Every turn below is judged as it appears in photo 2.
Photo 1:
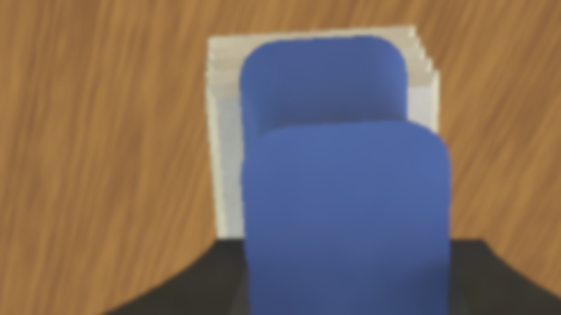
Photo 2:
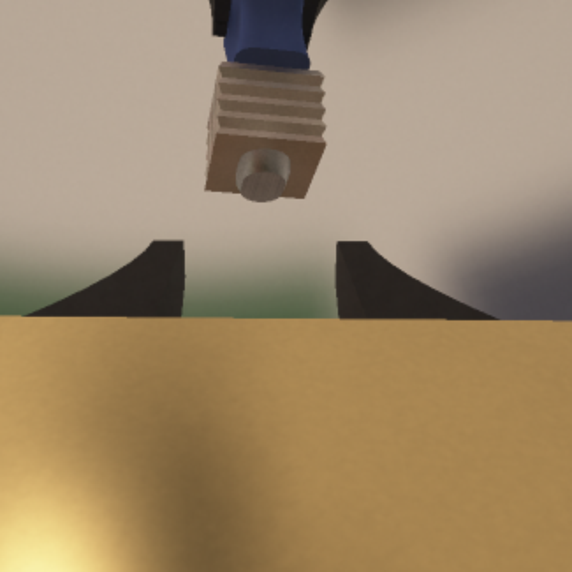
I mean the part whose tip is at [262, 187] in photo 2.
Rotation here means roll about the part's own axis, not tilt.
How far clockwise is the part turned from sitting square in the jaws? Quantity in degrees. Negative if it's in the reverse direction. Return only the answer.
2
